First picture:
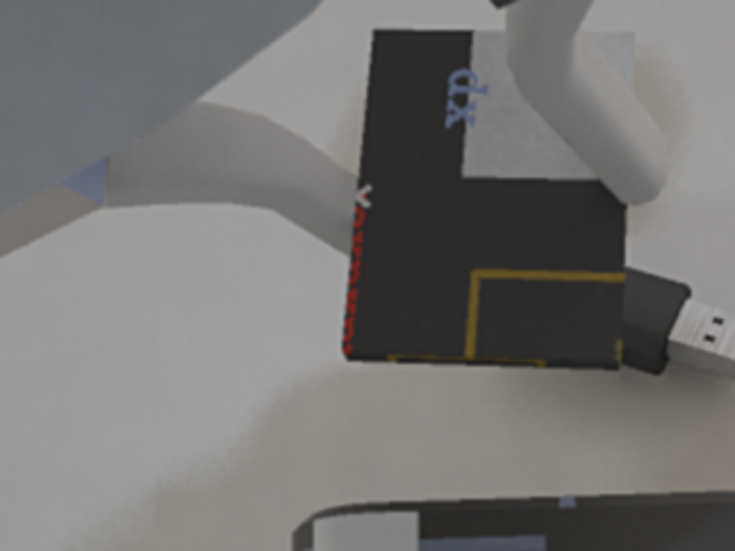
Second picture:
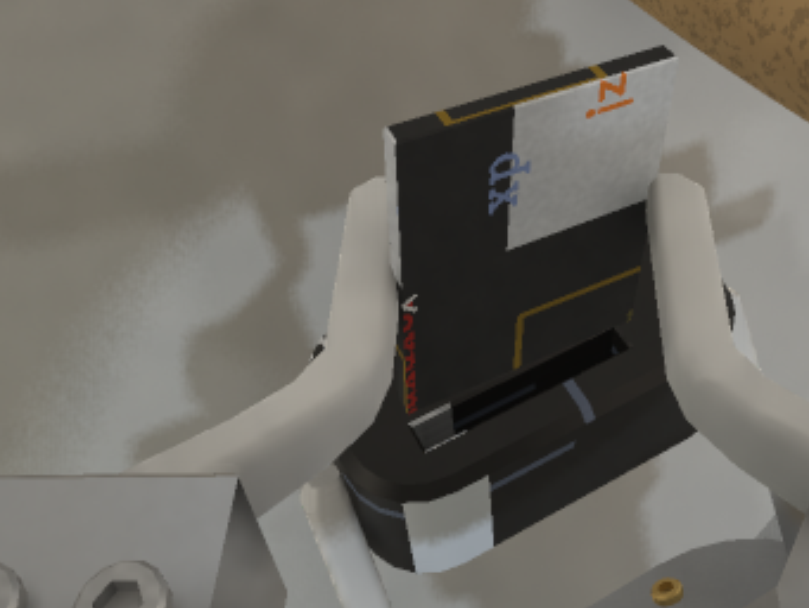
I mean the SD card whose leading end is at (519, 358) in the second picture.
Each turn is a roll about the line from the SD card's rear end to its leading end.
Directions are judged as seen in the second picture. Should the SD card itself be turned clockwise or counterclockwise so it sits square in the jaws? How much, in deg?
clockwise, 29°

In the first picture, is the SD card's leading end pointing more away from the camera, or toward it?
toward

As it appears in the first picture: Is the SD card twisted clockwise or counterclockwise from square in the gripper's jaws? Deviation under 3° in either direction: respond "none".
clockwise

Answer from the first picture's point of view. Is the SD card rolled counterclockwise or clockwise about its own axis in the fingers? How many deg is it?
clockwise, 29°

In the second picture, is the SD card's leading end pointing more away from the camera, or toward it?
away

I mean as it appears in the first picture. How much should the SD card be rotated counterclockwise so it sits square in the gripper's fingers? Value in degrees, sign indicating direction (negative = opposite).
29
